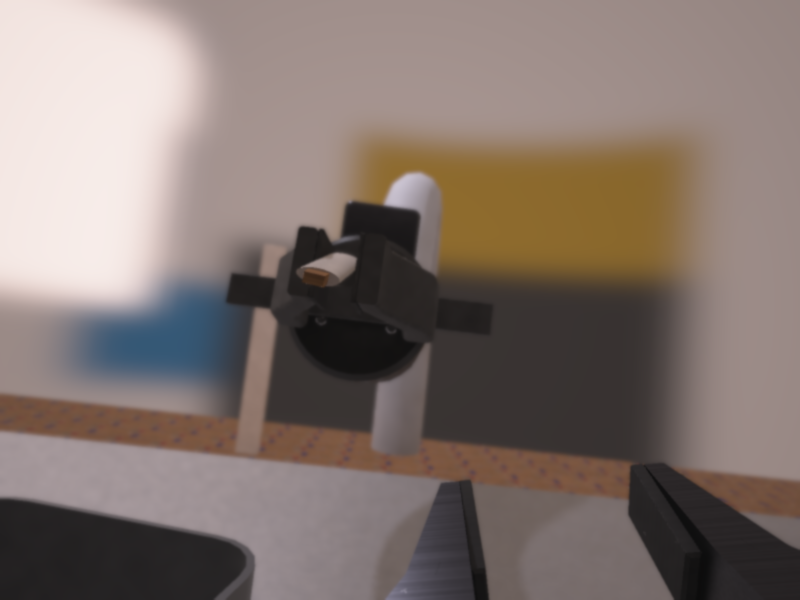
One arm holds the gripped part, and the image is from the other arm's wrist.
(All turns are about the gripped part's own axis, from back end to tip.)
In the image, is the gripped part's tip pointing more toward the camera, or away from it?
toward
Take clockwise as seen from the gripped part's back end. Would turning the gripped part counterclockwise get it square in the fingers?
no
